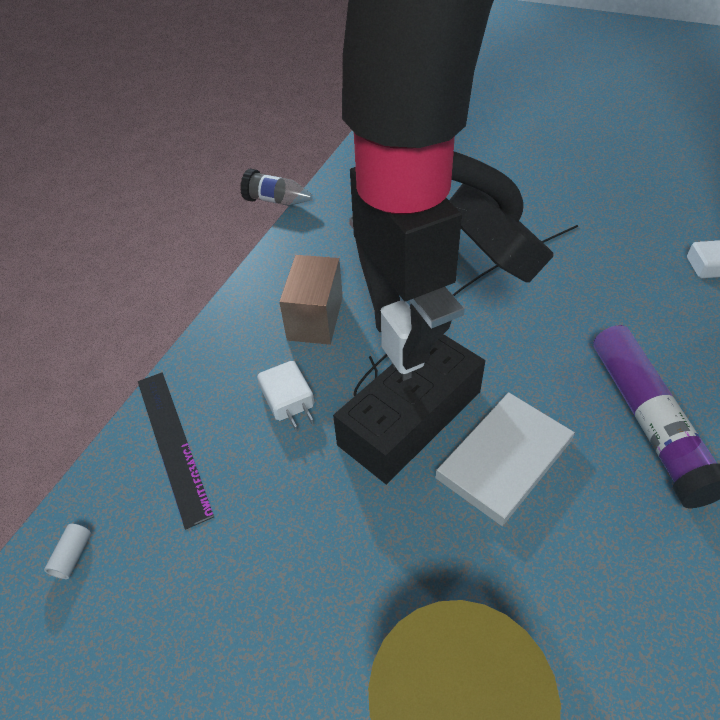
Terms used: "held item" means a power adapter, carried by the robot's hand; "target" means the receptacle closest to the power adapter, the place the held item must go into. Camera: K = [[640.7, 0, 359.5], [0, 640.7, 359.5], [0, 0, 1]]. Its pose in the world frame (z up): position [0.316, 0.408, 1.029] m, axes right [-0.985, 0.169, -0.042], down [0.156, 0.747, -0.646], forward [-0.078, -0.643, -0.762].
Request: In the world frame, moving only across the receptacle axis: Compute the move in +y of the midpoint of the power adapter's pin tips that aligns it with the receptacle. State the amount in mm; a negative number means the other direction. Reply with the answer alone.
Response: 6
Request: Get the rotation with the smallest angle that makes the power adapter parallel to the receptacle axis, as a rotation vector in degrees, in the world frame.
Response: [0, 0, 0]
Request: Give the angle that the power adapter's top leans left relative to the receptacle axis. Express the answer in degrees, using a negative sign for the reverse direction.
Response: 0
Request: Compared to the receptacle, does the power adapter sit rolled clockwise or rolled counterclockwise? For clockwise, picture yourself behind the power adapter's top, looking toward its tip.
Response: Clockwise
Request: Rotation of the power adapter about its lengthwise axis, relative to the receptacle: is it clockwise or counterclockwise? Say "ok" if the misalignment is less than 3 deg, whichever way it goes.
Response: Clockwise
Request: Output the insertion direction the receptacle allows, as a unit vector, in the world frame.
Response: [0.00, 0.00, -1.00]
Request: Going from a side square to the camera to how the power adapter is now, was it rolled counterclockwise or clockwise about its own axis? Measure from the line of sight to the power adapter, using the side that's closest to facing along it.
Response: Counterclockwise
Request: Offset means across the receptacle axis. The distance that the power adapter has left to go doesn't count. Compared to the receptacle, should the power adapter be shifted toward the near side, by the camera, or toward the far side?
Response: Toward the near side, 5 mm.
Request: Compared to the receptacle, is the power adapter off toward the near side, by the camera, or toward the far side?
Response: Toward the far side, 5 mm.
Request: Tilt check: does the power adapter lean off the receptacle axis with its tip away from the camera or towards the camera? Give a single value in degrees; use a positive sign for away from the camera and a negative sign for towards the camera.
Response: 0
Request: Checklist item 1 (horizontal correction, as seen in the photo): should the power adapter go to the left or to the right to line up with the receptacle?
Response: Right
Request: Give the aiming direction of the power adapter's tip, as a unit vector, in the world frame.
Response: [0.00, 0.00, -1.00]
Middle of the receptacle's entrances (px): (408, 384)
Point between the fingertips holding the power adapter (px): (401, 343)
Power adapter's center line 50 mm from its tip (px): (403, 323)
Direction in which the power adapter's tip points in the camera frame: [0.04, 0.65, 0.76]
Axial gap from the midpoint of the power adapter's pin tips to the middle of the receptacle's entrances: 7 mm
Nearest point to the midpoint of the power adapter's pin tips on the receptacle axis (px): (408, 378)
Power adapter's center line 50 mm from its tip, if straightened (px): (403, 322)
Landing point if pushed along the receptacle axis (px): (402, 378)
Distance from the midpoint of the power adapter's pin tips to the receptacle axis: 6 mm
